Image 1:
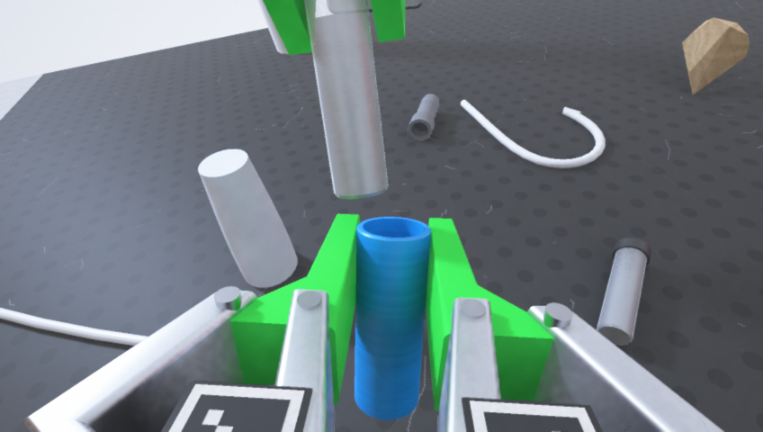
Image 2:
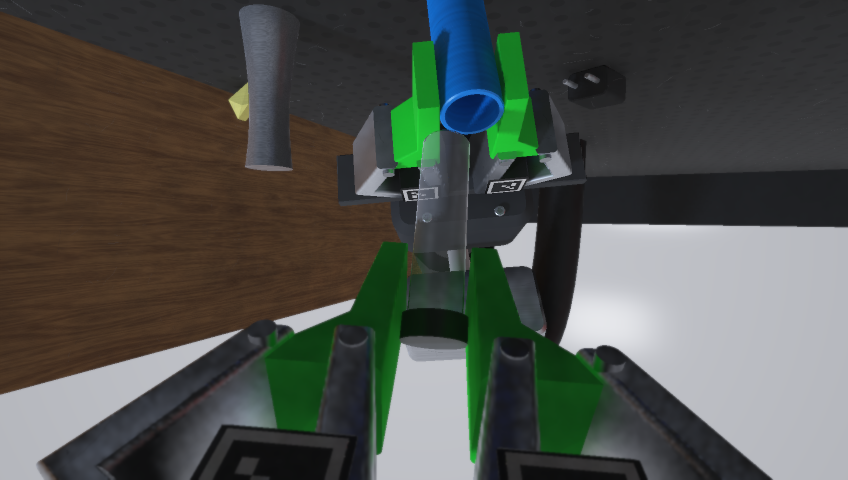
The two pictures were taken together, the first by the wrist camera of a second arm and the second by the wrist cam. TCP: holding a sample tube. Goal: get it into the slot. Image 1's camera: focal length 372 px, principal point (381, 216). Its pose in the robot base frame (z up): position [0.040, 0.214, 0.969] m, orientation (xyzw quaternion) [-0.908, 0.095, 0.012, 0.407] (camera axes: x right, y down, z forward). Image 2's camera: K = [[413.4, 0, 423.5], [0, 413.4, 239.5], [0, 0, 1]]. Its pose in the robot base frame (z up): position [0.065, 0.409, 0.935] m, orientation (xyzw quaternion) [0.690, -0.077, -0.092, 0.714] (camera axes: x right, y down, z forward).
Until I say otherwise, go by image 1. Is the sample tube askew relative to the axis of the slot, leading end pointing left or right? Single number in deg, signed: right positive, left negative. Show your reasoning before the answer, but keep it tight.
Leading end at (361, 192)
30 mm back along its center line: (344, 66)
If it were straight, that would be at (364, 65)
The difference has a component of 19.3 px left
At about 4.34 px/mm, that's 19.3 / 4.34 = 4.4 mm
Its tail end leans asin(4.4 / 30) = 8° that way, so its leading end points right
Final answer: 8

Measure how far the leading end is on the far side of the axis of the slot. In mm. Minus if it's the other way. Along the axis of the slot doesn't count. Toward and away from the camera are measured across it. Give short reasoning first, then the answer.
Image 1: leading end at (361, 192), slot at (393, 227)
Image 2: leading end at (446, 143), slot at (472, 114)
Let g be the gap along the axis, d the offset away from image 1's camera, and s the offset to the right in image 1
s ≈ -8.5 mm
In image 1 it looks 8.3 mm out along the axis: 0.95 g + 0.31 d + 0.01 s = 8.3
In image 2 it looks 6.6 mm out along the axis: 0.76 g - 0.64 d + 0.07 s = 6.6
Solving: g = 9.0 mm, d = -0.5 mm
Final answer: -0.5

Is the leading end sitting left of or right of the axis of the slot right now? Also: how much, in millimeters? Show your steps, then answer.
Leading end at (361, 192), slot at (393, 227)
Gap along the axis ≈ 9.0 mm
Pushed straight in, it lands at (361, 226)
Its miss has a component of 32.8 px left
Scale that way ≈ 3.84 px/mm
Offset = 32.8 / 3.84 = 8.5 mm
Final answer: left, 8.5 mm

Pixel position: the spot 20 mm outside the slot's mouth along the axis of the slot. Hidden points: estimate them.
(397, 149)

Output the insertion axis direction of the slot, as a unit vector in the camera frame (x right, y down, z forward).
[-0.03, 0.96, 0.28]

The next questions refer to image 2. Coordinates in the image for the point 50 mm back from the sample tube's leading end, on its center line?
(435, 310)

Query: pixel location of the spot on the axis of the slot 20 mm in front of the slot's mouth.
(480, 170)

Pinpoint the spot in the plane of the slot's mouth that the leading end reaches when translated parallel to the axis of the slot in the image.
(443, 119)
